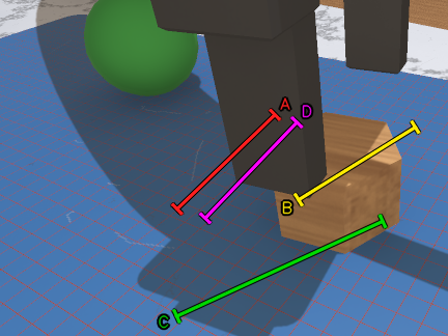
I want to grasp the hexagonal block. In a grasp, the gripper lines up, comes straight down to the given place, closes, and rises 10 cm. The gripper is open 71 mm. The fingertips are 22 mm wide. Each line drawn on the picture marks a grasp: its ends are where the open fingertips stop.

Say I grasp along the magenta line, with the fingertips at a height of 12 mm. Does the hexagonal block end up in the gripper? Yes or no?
No
